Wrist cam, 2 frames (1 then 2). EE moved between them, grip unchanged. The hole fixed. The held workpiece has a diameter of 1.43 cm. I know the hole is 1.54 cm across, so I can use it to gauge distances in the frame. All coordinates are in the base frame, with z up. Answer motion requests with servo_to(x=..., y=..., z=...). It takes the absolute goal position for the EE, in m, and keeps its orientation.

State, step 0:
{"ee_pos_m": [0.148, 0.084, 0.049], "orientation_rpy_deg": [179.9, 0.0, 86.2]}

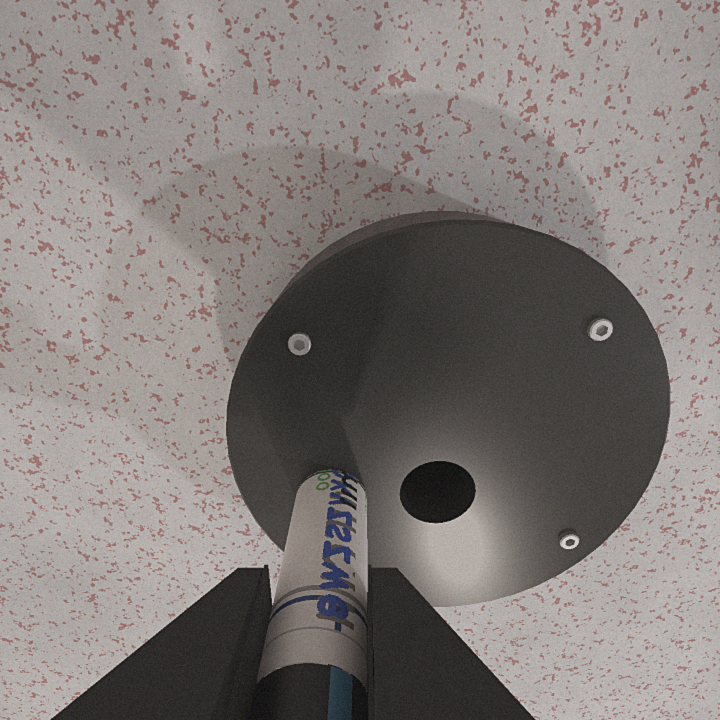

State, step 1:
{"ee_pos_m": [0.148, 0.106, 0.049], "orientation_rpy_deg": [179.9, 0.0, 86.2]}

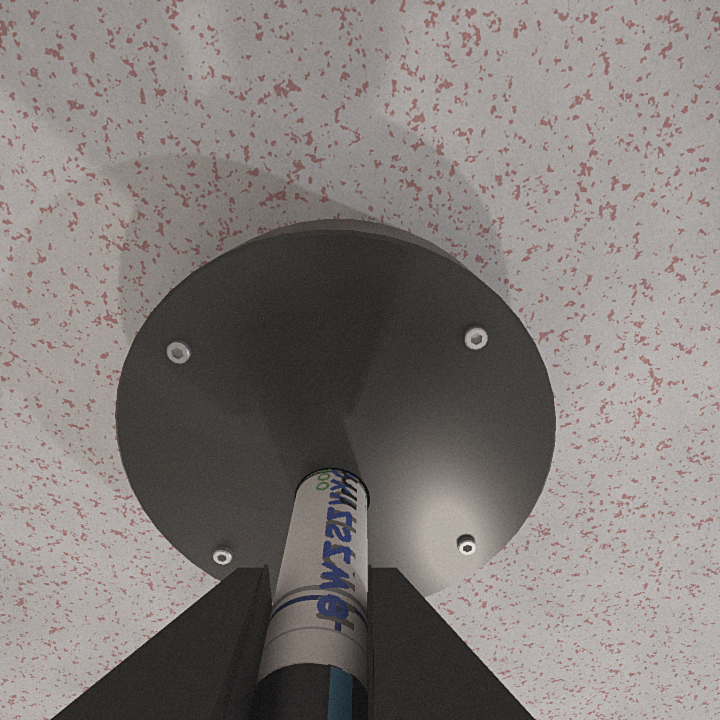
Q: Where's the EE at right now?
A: [0.148, 0.106, 0.049]
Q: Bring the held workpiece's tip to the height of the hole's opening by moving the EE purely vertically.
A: servo_to(x=0.148, y=0.106, z=0.049)
